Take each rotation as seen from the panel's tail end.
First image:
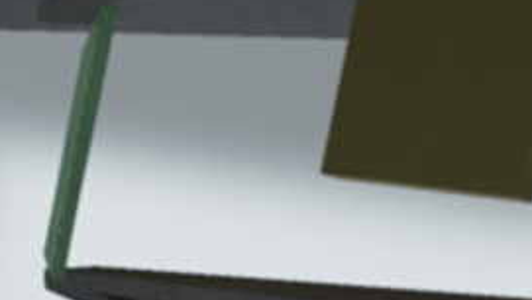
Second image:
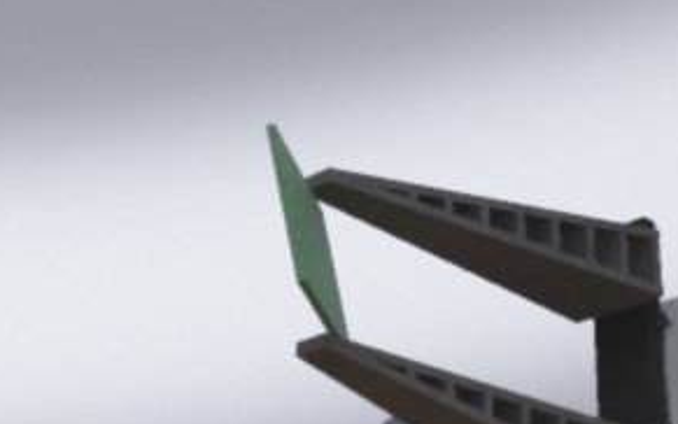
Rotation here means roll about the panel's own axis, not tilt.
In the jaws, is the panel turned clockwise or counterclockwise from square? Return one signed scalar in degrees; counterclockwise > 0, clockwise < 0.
-12

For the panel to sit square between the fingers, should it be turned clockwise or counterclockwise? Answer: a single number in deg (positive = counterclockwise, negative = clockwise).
12
